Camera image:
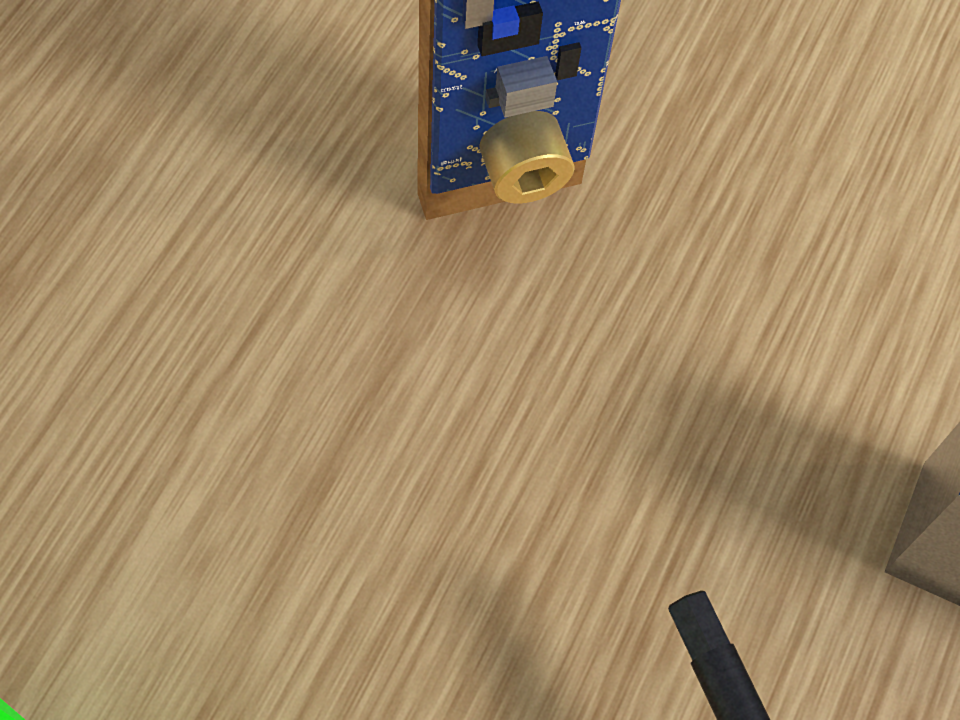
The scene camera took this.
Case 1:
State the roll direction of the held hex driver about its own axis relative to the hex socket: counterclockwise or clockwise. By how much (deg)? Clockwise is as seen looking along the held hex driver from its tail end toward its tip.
16 deg clockwise
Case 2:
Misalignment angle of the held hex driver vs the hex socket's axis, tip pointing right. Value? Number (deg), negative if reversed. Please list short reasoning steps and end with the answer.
Tip at (686, 599)
10 mm back along its center line: (712, 653)
If it were straight, that would be at (706, 655)
The difference has a component of 5.8 px right
At about 6.04 px/mm, that's 5.8 / 6.04 = 1.0 mm
Its tail end leans asin(1.0 / 10) = 6° that way, so its tip points left
=> -6
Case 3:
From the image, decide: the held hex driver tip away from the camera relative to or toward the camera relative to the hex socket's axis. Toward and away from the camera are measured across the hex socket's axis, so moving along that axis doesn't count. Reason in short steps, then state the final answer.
Tip at (686, 599), hex socket at (535, 180)
Gap along the axis ≈ 84.8 mm
Pushed straight in, it lands at (535, 185)
Its miss has a component of 3.8 px away from the camera
Scale that way ≈ 2.57 px/mm
Offset = 3.8 / 2.57 = 1.5 mm
=> Away
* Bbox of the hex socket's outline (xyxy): [514, 168, 555, 193]
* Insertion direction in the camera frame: [-0.29, -0.87, 0.40]
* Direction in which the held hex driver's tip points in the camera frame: [-0.38, -0.84, 0.39]
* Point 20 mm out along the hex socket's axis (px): (567, 269)
